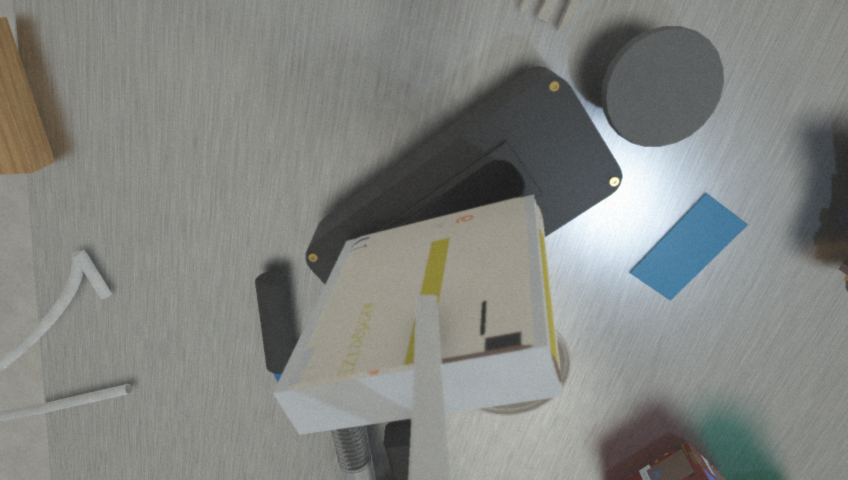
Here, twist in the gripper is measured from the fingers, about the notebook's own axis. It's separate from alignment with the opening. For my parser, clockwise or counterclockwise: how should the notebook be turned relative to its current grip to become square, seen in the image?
clockwise
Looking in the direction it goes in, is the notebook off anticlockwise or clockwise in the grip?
anticlockwise
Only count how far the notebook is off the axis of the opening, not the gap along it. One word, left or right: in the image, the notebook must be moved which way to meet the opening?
left
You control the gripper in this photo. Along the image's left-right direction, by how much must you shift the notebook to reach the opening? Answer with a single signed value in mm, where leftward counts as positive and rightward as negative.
+3 mm
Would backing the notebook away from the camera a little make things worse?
Yes
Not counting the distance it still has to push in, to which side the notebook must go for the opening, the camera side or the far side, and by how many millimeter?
To the camera side, 1 mm.
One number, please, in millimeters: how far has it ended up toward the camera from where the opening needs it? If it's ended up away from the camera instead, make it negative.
-1 mm
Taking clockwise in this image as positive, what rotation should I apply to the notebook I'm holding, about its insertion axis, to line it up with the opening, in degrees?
-17.6°
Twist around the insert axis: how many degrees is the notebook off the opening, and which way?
17.6°, clockwise
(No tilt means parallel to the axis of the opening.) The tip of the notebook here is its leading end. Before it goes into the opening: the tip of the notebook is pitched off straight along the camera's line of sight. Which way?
Toward the lens
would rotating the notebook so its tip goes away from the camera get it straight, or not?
yes
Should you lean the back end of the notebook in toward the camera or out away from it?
toward
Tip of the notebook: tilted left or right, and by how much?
Right by 7.7°
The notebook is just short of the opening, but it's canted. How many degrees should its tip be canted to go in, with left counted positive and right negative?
+7.7°
